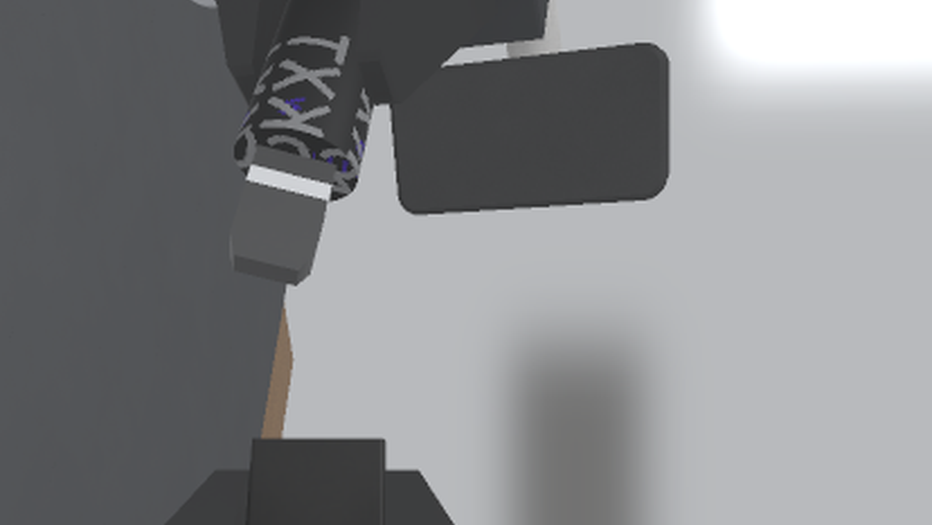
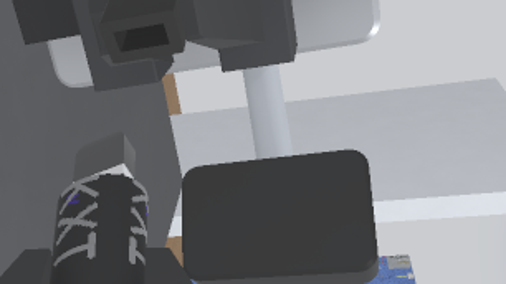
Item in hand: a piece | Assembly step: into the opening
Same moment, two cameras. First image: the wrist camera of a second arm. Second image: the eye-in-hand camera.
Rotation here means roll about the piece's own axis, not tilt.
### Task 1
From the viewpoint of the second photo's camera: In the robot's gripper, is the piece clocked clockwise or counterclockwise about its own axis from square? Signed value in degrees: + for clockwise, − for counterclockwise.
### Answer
-26
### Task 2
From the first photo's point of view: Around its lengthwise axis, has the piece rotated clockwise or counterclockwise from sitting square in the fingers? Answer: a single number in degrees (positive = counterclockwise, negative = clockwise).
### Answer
-26
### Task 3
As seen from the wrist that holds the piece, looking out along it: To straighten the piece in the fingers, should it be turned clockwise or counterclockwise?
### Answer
clockwise
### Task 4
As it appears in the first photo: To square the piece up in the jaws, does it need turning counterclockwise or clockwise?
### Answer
counterclockwise
